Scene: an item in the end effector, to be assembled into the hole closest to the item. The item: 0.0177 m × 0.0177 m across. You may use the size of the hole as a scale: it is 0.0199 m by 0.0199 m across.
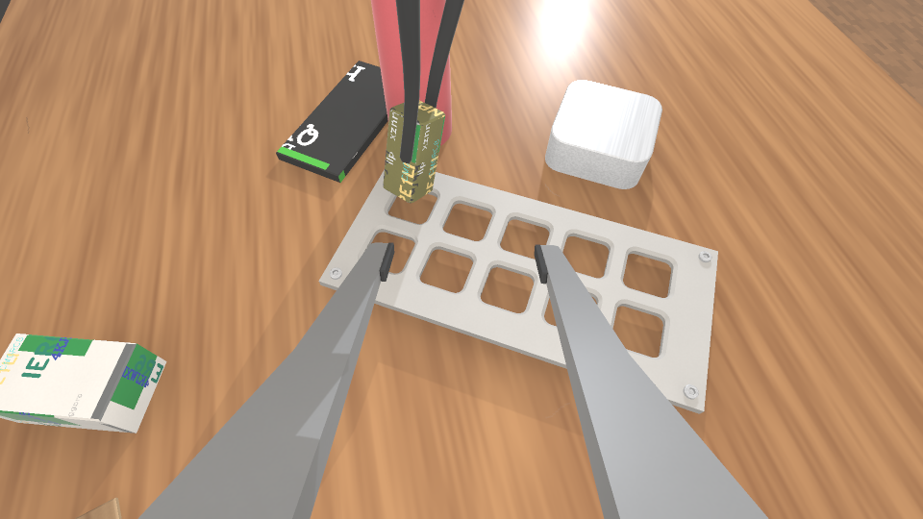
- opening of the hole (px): (412, 202)
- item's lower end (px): (407, 189)
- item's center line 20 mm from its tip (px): (412, 151)
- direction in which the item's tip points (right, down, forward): [-0.19, 0.73, 0.66]
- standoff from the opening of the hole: 7 mm
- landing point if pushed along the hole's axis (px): (409, 198)
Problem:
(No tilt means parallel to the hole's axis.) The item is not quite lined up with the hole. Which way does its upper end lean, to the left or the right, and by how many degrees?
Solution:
To the right, 13°
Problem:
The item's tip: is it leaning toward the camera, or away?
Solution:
toward
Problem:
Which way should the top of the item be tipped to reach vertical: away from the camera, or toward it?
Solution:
toward
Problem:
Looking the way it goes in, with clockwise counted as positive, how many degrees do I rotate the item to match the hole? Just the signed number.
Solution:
-16
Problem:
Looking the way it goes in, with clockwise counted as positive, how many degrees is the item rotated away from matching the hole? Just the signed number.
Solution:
+16
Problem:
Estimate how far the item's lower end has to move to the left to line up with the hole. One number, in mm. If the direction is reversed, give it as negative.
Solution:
-1
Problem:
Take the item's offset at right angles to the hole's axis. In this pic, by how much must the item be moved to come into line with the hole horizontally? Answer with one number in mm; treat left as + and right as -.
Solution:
-1 mm
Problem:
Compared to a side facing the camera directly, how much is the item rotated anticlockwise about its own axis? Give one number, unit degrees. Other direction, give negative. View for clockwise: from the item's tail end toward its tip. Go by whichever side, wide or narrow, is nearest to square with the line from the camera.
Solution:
-35
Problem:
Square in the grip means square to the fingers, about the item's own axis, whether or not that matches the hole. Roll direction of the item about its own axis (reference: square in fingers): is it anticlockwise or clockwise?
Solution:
clockwise
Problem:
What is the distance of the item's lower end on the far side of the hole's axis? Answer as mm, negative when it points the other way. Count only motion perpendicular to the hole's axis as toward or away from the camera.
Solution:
2
